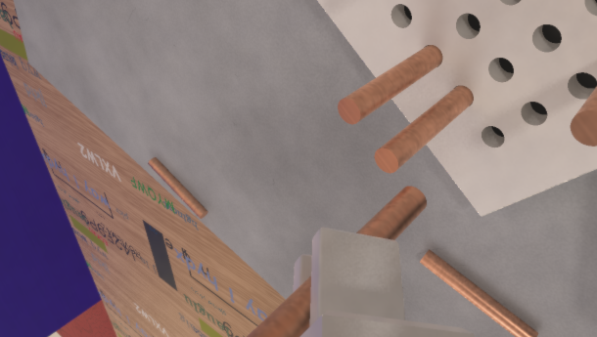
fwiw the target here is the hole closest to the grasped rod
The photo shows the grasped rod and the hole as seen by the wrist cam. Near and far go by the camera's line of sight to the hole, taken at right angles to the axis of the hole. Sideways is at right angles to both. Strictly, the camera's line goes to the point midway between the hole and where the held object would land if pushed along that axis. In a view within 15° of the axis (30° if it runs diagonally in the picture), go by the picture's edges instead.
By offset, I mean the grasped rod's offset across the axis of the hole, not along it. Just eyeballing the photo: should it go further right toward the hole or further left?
It should go further right.

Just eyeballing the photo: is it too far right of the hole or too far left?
It's too far left.

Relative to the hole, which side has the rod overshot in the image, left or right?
Left

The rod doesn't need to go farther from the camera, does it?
Yes, it does.
